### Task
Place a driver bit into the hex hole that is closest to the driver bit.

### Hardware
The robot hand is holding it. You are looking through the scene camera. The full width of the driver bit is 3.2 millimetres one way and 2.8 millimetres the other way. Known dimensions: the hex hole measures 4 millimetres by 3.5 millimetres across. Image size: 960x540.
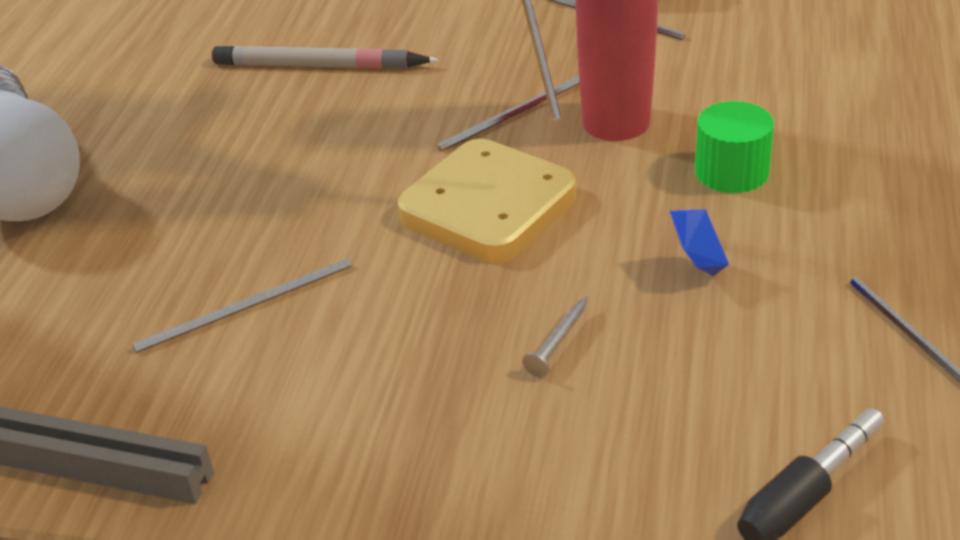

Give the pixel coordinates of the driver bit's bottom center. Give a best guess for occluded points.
(556, 118)

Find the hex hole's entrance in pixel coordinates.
(547, 177)

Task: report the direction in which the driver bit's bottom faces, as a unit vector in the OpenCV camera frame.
[0.26, 0.86, 0.43]

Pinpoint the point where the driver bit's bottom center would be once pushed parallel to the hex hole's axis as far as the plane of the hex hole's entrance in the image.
(558, 184)

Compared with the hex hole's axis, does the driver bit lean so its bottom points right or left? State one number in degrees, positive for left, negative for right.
-12

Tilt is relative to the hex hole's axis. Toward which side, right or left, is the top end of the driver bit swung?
left

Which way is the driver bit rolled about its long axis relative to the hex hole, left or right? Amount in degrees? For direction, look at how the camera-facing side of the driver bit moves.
Unclear from this view: probably between 8 deg left and 37 deg right. A closer look or another angle would help.

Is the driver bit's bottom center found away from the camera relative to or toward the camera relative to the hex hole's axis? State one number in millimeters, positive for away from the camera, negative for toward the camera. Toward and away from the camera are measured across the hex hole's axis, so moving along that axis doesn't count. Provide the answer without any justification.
-5

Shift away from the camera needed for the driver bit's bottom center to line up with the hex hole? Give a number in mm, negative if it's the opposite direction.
5

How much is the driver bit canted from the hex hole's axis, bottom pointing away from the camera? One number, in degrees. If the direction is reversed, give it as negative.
-13

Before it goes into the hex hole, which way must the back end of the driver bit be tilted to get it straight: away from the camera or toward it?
The back end must be tilted 13° toward the camera.
